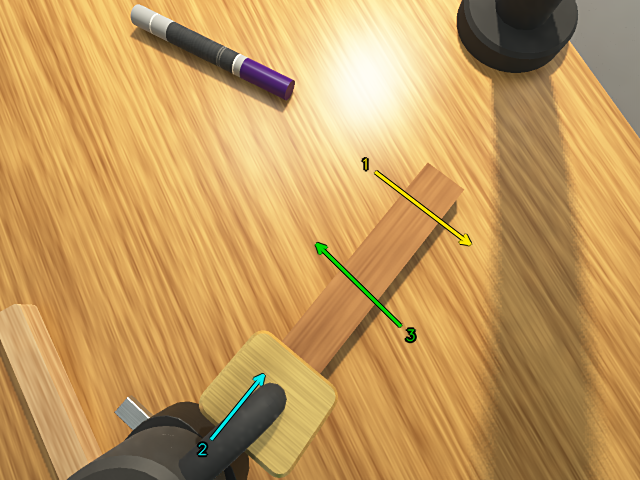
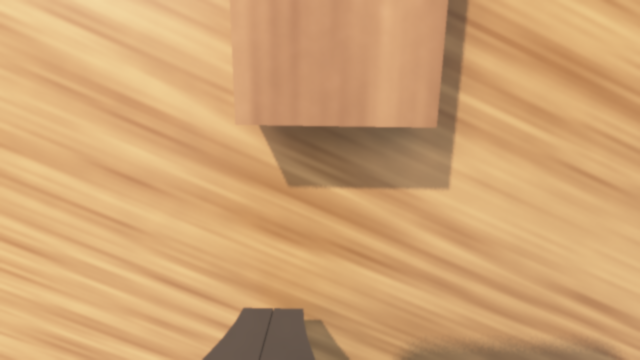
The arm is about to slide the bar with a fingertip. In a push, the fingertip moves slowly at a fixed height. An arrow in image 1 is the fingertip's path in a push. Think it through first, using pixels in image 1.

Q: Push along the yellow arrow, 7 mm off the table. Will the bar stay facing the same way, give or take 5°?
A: Center of mass: [362, 280]
Path: [376, 172] to [469, 243]
Looking along the push, its line passes 70 mm left of the center of mass.
Pushing on the left turns it clockwise.
Answer: No
